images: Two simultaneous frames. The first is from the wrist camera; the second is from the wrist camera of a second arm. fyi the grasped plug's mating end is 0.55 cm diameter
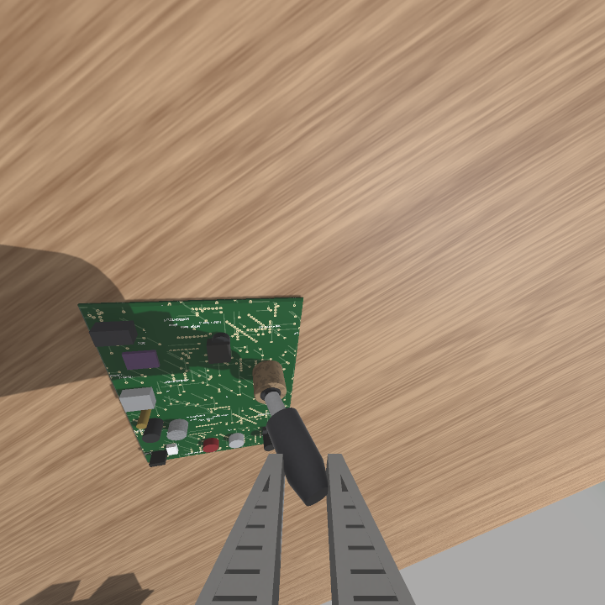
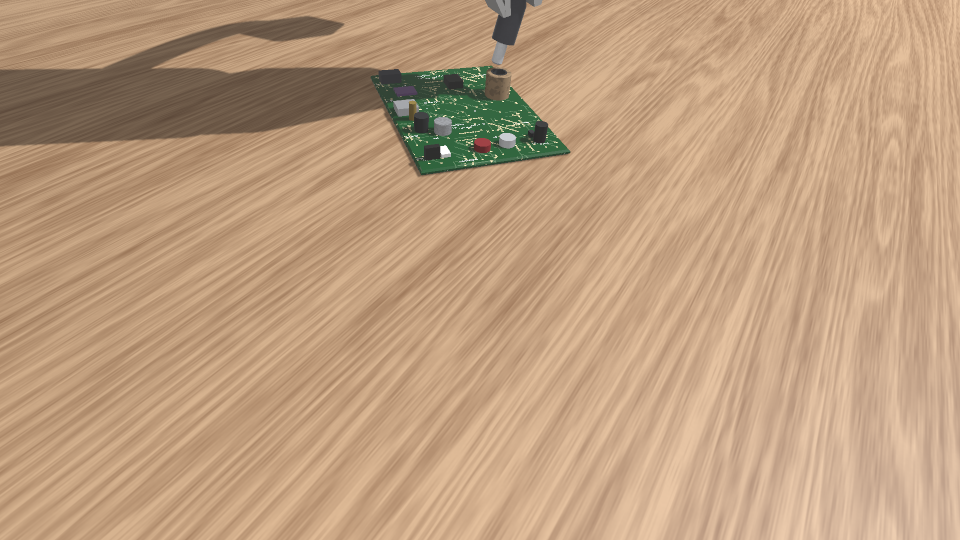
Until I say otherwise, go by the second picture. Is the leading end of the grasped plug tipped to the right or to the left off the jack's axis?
left
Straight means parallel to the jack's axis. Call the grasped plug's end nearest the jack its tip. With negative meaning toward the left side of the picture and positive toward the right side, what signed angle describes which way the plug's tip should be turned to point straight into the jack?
+12°
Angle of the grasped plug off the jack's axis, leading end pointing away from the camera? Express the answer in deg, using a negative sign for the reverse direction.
-8
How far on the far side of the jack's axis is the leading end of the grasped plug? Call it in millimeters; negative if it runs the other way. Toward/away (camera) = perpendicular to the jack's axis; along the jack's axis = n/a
3.0
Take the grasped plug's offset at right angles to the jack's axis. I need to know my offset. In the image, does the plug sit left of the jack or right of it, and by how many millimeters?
Left of it, 1.8 mm
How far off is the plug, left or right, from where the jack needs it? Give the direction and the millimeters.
1.8 mm left
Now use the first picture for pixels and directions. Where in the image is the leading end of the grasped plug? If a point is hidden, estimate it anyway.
[270, 395]
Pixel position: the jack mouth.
[270, 394]
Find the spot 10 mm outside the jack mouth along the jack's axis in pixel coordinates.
[273, 418]
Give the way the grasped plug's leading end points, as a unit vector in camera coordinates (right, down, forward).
[-0.45, -0.49, 0.74]
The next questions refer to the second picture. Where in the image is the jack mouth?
[499, 72]
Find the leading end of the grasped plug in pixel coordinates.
[496, 63]
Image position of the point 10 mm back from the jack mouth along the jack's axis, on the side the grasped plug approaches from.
[501, 51]
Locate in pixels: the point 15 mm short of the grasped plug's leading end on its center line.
[505, 32]
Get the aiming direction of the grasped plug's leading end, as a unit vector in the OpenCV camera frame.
[-0.29, 0.78, 0.56]
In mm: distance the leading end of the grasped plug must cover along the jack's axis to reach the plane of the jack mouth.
3.0 mm
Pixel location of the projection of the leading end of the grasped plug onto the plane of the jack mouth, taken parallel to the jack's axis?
[495, 69]
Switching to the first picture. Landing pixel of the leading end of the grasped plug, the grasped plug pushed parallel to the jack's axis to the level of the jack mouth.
[269, 388]
